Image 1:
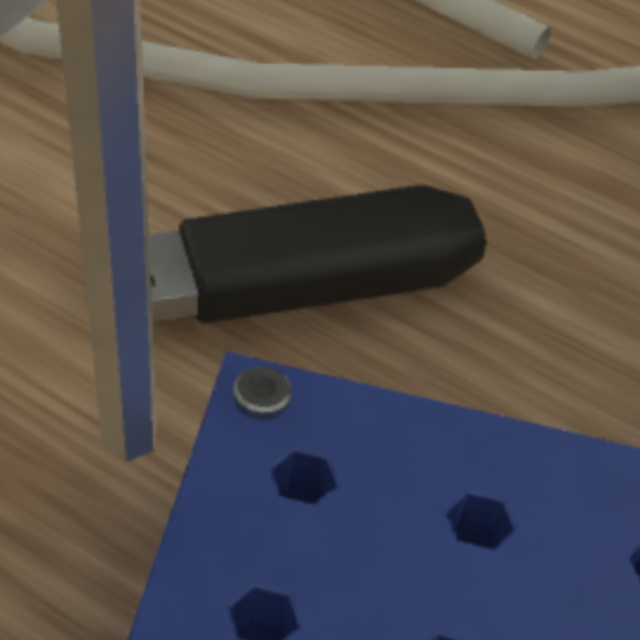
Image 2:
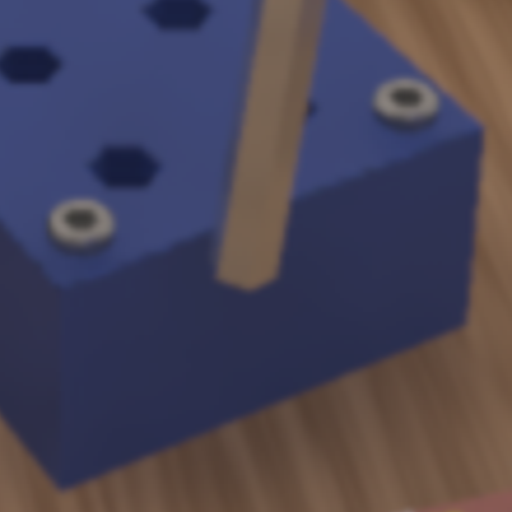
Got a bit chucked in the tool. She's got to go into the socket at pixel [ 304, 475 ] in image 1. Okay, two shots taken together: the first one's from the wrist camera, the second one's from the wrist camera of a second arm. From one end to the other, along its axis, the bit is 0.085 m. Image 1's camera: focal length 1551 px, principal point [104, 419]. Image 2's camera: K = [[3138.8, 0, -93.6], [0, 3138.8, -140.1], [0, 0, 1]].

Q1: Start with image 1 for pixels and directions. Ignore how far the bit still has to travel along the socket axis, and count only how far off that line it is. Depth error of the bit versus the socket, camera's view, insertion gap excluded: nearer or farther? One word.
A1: farther

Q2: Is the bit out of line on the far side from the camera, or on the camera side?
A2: On the far side from the camera, 2.6 mm.

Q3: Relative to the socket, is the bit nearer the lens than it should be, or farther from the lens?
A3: Farther

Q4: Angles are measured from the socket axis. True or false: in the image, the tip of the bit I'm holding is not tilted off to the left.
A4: True

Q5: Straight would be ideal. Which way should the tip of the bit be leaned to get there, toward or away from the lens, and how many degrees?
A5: Toward the lens, 7°

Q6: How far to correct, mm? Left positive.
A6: -18.8 mm

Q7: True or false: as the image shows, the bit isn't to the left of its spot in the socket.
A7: False

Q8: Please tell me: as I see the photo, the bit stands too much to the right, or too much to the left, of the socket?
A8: Too much to the left

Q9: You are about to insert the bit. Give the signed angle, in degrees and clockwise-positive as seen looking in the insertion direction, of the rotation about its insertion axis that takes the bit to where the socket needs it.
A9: -20°
